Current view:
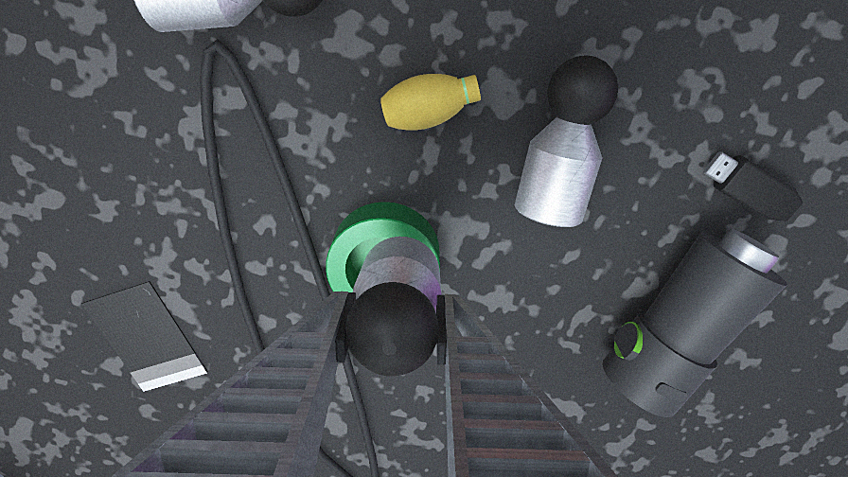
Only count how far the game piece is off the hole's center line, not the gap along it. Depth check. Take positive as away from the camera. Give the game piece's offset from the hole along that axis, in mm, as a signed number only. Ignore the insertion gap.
-12.5

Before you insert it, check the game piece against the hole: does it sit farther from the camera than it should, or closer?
Closer

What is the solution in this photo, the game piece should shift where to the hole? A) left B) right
A

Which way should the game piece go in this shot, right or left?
It should go left.

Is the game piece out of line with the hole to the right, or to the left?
right

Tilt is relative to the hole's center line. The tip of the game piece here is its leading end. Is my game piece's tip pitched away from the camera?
Yes.

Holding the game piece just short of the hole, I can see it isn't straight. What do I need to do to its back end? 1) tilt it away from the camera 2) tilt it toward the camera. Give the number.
1
